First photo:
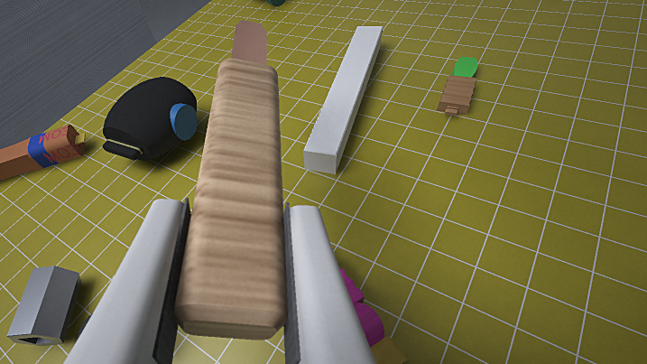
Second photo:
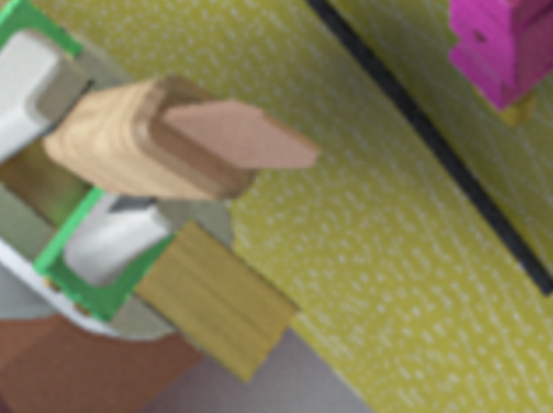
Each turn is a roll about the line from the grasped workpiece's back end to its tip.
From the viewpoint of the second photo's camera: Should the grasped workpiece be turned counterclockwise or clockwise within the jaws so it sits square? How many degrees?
Clockwise, 7 degrees
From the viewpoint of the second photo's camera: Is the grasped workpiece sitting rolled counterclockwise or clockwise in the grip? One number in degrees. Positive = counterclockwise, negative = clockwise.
7
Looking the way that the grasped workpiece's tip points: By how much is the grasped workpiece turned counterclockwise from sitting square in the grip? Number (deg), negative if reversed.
-7
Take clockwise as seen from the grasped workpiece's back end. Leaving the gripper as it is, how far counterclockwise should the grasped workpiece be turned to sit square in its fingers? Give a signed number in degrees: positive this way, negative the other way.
7
